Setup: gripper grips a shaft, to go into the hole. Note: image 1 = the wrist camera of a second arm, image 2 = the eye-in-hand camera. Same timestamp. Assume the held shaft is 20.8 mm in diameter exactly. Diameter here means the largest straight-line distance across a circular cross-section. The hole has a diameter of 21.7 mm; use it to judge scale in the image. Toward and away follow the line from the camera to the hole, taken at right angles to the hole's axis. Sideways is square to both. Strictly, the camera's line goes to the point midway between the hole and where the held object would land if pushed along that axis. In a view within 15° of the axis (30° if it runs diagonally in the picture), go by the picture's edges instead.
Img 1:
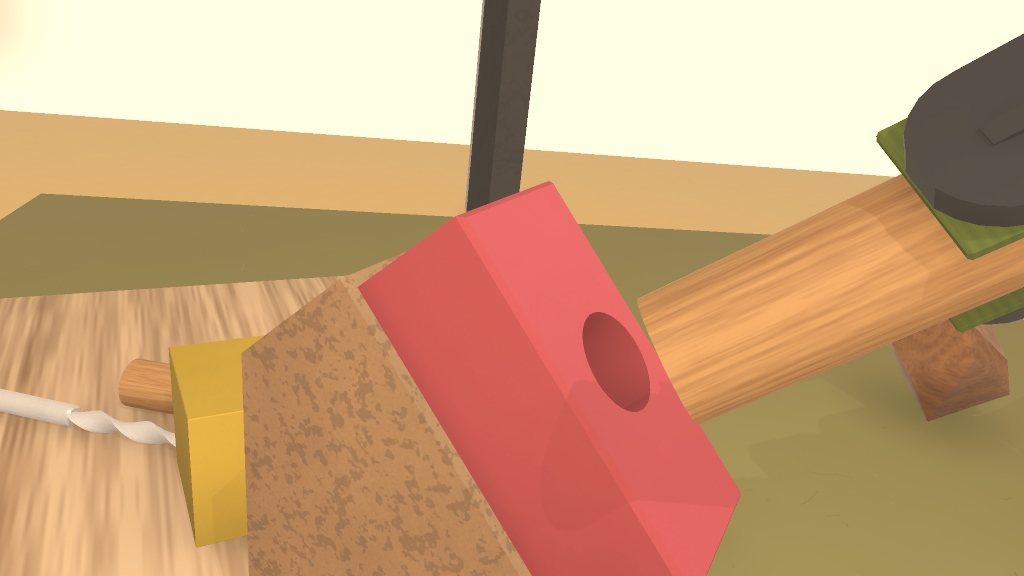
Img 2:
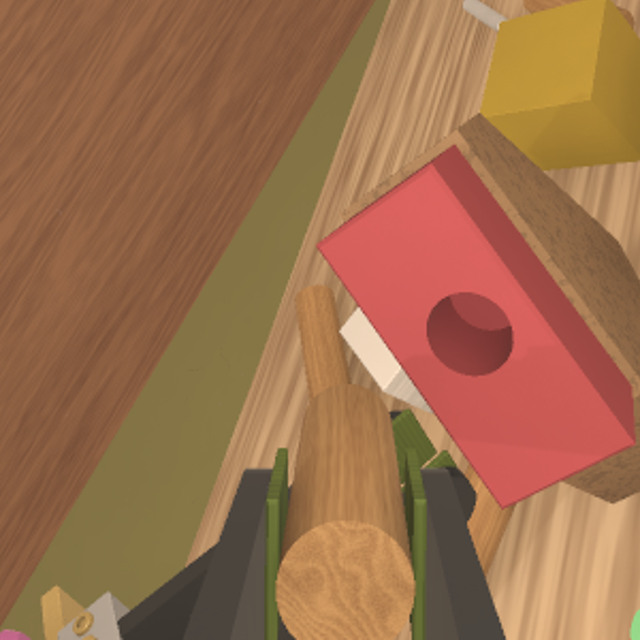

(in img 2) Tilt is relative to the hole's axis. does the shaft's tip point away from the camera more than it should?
yes

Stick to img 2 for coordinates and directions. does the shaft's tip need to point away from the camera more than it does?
no

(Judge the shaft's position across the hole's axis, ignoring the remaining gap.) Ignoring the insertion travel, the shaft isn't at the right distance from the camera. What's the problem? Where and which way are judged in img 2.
It's too far from the camera.

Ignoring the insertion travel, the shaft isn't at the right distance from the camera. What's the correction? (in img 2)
Bring it closer to the camera.

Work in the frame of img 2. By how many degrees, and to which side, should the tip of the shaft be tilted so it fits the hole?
13° to the right

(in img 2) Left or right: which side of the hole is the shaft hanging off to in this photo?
left

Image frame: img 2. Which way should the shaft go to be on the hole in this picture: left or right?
right
